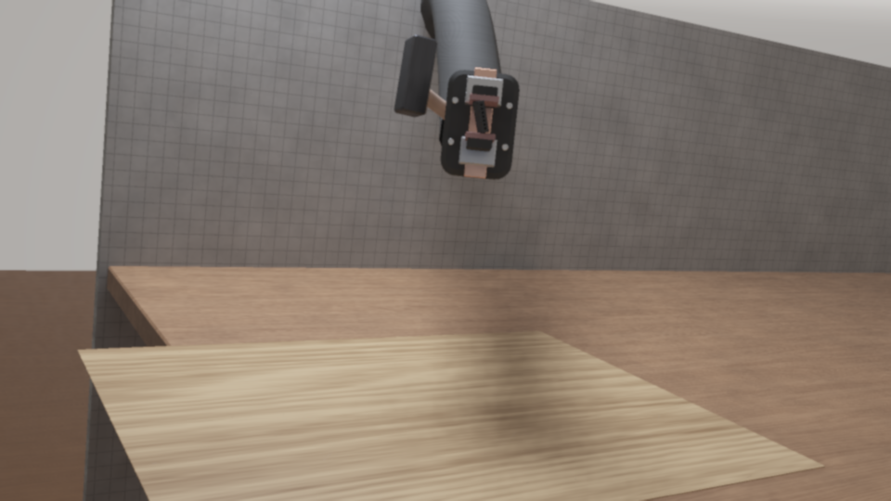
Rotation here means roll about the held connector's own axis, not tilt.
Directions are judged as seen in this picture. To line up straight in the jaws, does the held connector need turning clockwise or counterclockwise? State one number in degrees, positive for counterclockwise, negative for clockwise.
-16
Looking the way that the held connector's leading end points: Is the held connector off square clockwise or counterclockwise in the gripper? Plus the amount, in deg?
clockwise, 16°
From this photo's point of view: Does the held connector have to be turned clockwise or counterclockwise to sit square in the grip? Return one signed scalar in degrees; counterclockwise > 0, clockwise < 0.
-16
